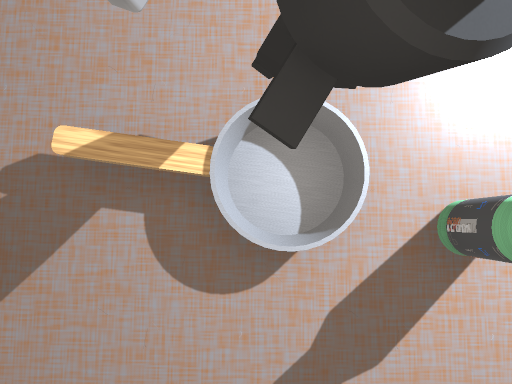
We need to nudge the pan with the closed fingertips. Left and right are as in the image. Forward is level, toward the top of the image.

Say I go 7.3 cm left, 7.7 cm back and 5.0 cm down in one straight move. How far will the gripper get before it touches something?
About 5.8 cm
